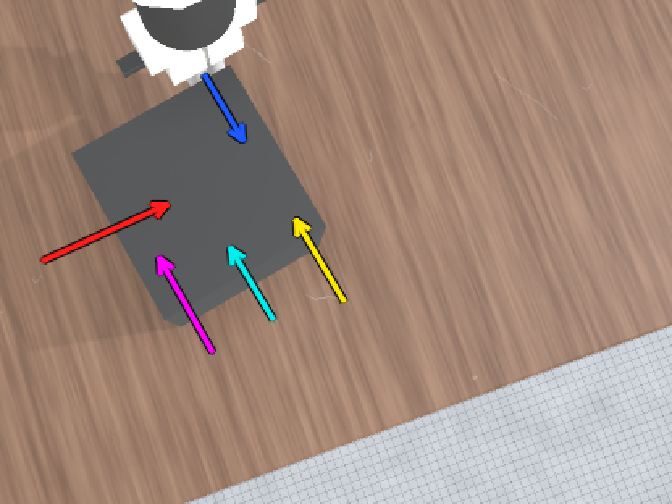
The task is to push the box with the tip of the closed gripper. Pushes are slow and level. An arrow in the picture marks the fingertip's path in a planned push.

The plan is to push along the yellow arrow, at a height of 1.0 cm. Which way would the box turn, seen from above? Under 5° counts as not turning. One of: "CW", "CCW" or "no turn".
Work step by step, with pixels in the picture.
The push goes from (343, 300) to (296, 220).
In the picture, it goes mostly up.
The center of mass is at (204, 203). Projected to the push's height, it's at (208, 213).
The push's line passes right of the center of mass.
Pushing up, right of the center of mass, turns it counterclockwise.
Answer: CCW
